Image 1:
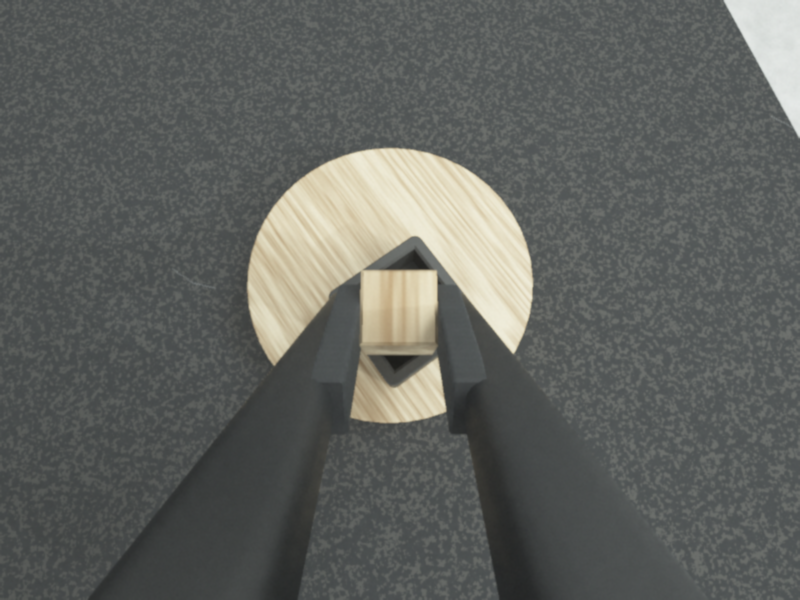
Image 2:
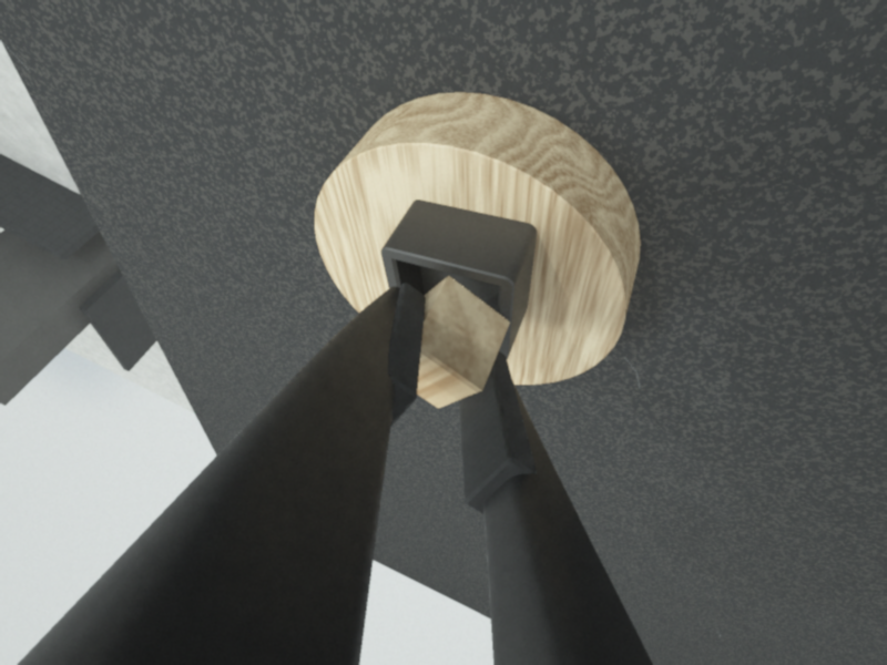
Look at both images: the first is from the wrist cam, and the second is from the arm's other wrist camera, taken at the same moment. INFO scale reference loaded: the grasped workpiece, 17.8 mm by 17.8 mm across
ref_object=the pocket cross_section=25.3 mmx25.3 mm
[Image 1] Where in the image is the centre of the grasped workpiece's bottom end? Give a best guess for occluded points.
[398, 322]

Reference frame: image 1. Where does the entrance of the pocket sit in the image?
[404, 307]

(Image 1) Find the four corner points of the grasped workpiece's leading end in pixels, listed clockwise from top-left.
[369, 293], [428, 293], [429, 352], [368, 352]

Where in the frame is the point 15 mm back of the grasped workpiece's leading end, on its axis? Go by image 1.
[398, 311]

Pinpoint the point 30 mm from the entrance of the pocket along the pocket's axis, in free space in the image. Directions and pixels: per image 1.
[406, 277]

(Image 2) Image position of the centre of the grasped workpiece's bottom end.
[460, 311]

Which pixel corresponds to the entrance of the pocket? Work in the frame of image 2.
[447, 309]

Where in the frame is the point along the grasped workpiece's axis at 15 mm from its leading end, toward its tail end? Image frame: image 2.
[435, 361]

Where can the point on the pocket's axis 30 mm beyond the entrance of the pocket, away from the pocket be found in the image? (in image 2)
[395, 412]

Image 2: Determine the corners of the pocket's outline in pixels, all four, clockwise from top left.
[394, 261], [498, 287], [495, 352], [407, 326]

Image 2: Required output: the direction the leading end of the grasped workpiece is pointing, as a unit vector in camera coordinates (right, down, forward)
[0.37, -0.76, 0.54]

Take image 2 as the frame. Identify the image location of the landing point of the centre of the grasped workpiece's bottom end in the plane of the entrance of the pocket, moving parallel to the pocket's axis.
[462, 306]

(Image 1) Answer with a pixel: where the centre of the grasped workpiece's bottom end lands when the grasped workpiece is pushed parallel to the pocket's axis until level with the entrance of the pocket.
[398, 323]

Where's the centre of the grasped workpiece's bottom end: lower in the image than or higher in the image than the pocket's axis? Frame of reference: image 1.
Lower

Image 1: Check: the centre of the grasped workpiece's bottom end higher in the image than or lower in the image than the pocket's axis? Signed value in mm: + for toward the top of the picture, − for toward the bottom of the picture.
-4.7

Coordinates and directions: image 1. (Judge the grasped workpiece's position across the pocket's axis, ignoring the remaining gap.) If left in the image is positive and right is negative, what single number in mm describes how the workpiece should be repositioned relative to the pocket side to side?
-1.7 mm

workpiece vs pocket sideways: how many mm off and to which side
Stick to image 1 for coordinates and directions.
1.7 mm, left

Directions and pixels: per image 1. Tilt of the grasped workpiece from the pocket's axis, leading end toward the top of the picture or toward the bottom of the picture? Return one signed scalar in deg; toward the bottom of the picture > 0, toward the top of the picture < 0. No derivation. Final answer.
0

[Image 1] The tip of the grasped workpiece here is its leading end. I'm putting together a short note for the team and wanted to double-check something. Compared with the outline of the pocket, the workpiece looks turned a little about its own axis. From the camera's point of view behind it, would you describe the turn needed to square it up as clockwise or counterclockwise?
Counterclockwise

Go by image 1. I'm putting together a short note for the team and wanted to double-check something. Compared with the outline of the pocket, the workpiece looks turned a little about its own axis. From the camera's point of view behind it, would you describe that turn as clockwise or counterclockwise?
Clockwise

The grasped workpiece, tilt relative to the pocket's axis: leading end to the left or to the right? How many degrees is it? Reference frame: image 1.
0°

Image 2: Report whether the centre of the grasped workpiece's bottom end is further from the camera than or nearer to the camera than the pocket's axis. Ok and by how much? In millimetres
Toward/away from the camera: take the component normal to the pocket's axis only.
4.0 mm nearer

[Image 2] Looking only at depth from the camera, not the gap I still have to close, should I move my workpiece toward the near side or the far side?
Toward the far side.
